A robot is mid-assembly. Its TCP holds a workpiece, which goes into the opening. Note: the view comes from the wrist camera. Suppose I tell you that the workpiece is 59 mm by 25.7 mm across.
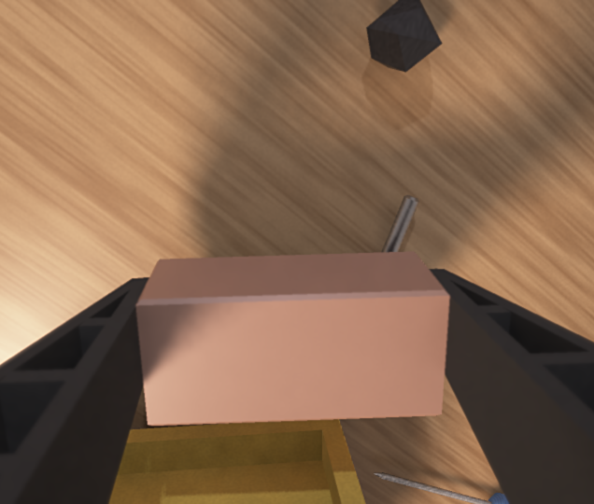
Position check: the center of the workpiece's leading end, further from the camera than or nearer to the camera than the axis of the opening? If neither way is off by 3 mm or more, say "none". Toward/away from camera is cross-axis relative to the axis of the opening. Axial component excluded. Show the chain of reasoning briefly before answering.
Leading end at (292, 390), opening at (197, 475)
Gap along the axis ≈ 22.3 mm
Pushed straight in, it lands at (293, 475)
Its miss has a component of 6.1 px nearer to the camera
Scale that way ≈ 2.78 px/mm
Offset = 6.1 / 2.78 = 2.2 mm
So: none
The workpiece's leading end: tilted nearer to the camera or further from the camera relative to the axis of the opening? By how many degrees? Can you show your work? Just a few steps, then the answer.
Leading end at (292, 390)
20 mm back along its center line: (290, 306)
If it were straight, that would be at (290, 306)
The difference has a component of 0.0 px further from the camera
At about 1.89 px/mm, that's 0.0 / 1.89 = 0.0 mm
Its rear end leans asin(0.0 / 20) = 0° that way
So: 0°
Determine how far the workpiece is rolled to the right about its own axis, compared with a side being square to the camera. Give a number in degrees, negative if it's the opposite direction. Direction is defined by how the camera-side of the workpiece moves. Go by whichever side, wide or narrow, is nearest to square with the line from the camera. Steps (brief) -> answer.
Across its leading end, its midline runs from (161, 394) to (421, 385)
Square to the camera, that would run from (162, 391) to (422, 388)
So it's rolled about 2° to the right
So: 2
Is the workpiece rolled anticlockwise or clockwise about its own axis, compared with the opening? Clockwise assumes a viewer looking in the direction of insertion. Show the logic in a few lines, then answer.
Across its leading end, its midline runs from (161, 394) to (421, 385)
Matched to the opening, that would run from (160, 398) to (419, 382)
So it's rolled about 3° clockwise
So: clockwise
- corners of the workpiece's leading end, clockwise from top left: (169, 368), (408, 360), (436, 415), (153, 425)
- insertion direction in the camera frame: [0.02, 0.95, 0.31]
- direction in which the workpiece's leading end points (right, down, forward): [0.02, 0.95, 0.31]
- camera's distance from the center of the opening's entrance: 15.5 cm
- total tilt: 0°
